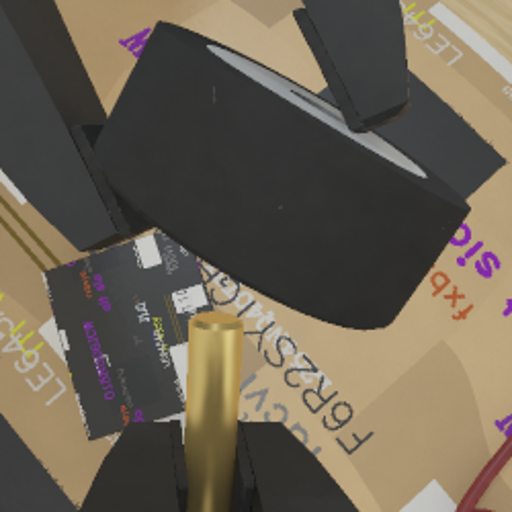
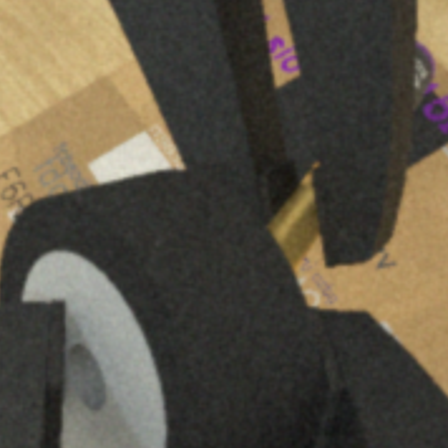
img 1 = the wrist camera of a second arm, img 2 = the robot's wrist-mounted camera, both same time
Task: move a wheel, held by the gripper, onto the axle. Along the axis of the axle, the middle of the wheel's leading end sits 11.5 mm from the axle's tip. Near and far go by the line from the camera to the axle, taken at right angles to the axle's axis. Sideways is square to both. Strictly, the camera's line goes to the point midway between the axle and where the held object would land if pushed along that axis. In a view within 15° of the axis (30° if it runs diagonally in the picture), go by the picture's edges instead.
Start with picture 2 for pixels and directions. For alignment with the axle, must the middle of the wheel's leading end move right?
yes
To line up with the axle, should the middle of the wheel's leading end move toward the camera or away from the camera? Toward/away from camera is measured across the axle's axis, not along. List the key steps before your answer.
Picture 2: leading end at (202, 335), axle at (257, 283)
Picture 1: leading end at (247, 226), axle at (216, 317)
Let g be the gap along the axis, d the offset away from picture 2's camera, and s the offset to the right in picture 2
s ≈ -1.7 mm
In picture 2 it looks 9.3 mm out along the axis: 0.56 g + 0.83 d + 0.01 s = 9.3
In picture 1 it looks 11.5 mm out along the axis: 0.96 g + 0.21 d + 0.17 s = 11.5
Solving: g = 11.5 mm, d = 3.4 mm
Answer: toward
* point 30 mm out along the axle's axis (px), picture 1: (223, 76)
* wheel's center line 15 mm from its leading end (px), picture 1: (308, 124)
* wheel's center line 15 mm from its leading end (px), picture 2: (104, 371)
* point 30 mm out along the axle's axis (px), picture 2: (164, 411)
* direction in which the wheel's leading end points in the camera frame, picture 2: [0.84, -0.26, 0.48]
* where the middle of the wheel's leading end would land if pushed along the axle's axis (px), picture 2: (234, 292)
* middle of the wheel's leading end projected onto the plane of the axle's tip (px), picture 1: (243, 315)
